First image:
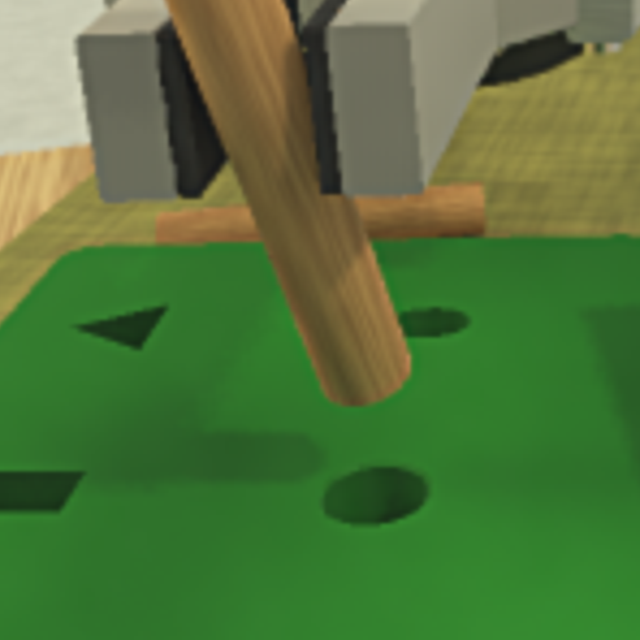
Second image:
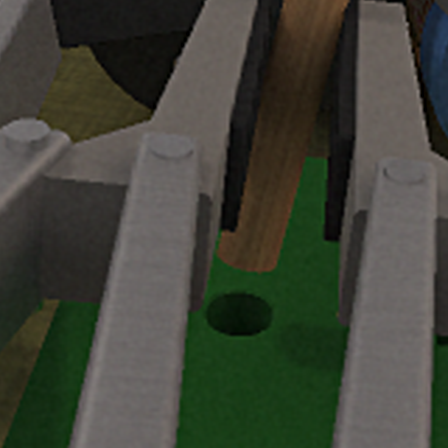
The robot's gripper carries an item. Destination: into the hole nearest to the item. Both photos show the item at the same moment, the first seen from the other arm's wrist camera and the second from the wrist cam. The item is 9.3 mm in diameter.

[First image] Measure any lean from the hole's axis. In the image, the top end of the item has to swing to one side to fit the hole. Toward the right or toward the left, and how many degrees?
Toward the right, 11°
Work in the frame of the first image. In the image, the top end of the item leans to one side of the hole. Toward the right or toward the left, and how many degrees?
Toward the left, 11°
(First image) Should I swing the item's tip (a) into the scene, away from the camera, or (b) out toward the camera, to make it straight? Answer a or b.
b
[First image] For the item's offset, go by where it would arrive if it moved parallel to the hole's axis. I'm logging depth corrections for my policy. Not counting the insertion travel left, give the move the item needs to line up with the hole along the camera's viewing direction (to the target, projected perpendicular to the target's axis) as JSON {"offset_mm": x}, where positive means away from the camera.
{"offset_mm": -2.5}
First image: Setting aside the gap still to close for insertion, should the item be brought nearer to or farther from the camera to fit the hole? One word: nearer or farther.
nearer
